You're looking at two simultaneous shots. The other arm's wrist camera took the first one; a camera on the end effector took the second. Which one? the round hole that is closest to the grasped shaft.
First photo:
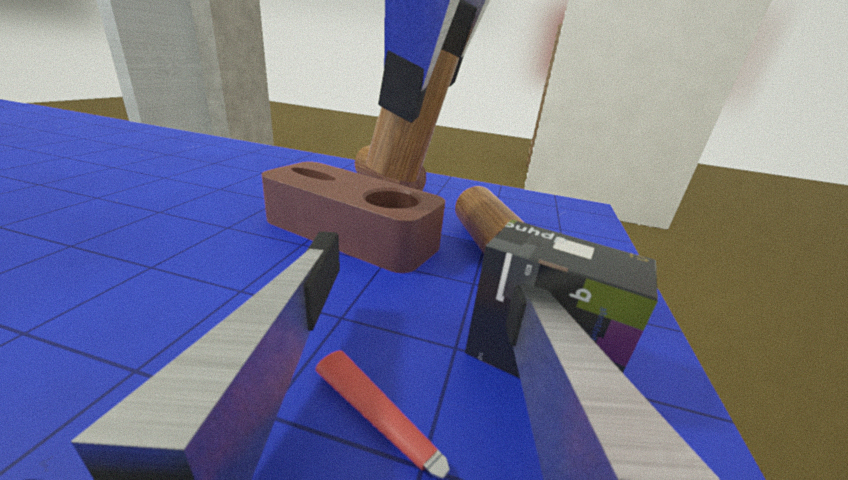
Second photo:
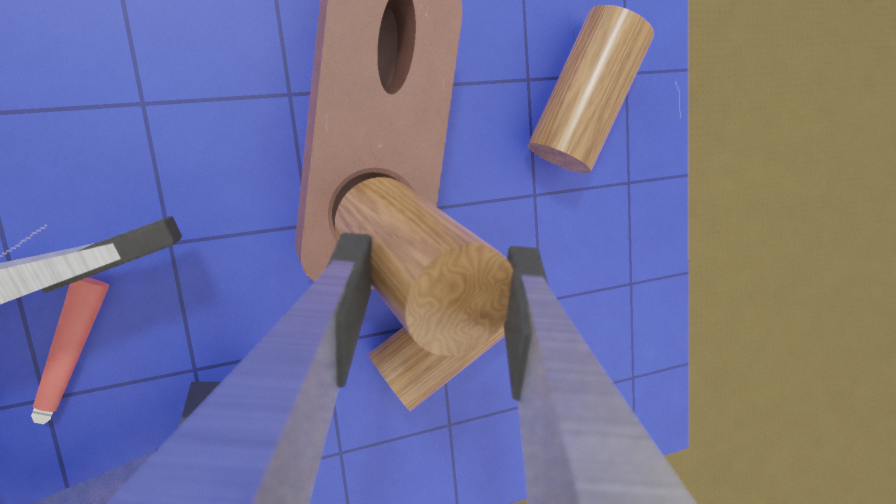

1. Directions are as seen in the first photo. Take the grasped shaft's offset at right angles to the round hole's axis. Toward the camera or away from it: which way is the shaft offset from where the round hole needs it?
Toward
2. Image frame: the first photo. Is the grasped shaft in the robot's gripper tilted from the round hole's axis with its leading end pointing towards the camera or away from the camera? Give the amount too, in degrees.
1.4° towards
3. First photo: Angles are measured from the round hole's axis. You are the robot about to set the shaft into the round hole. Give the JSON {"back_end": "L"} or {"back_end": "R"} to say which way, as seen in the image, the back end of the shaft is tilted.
{"back_end": "R"}
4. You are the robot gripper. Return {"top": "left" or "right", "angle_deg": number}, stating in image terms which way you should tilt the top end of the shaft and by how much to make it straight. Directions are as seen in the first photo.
{"top": "left", "angle_deg": 13.6}
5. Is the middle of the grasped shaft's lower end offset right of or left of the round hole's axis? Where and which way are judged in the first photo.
left
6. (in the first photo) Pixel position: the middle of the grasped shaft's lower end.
(392, 170)
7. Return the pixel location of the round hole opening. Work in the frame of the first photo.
(392, 197)
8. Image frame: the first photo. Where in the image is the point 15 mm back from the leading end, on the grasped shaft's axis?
(400, 143)
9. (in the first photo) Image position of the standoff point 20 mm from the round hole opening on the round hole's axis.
(394, 162)
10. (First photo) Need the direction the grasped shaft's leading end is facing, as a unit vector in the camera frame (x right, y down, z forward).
[-0.33, 0.85, 0.41]
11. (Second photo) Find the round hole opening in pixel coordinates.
(375, 215)
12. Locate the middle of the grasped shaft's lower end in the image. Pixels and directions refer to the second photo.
(378, 220)
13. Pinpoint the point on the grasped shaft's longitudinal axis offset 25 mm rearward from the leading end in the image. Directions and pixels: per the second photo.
(406, 247)
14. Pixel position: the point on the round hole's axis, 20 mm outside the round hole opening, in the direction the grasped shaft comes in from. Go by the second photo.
(388, 221)
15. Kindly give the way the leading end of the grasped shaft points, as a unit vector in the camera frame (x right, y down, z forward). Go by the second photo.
[-0.43, -0.36, 0.83]
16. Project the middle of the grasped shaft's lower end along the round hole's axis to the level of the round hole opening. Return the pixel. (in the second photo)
(369, 215)
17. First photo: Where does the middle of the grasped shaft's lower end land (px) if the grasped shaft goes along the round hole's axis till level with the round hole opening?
(390, 198)
